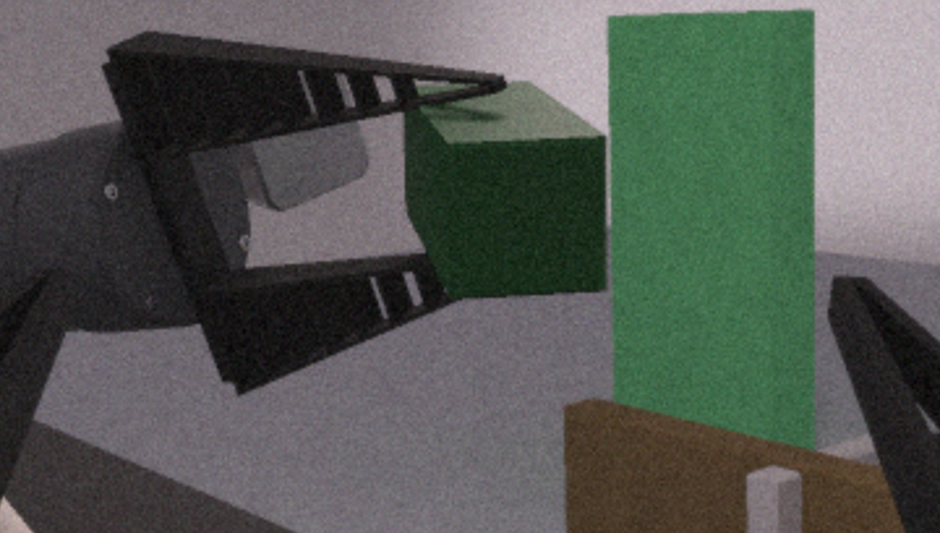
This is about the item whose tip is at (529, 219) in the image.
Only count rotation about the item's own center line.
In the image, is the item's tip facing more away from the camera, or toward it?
Toward
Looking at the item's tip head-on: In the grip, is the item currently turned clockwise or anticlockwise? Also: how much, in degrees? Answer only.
Clockwise, 17°
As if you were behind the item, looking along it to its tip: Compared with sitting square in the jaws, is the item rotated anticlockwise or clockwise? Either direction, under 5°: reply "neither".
Anticlockwise
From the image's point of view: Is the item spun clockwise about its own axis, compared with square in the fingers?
Yes
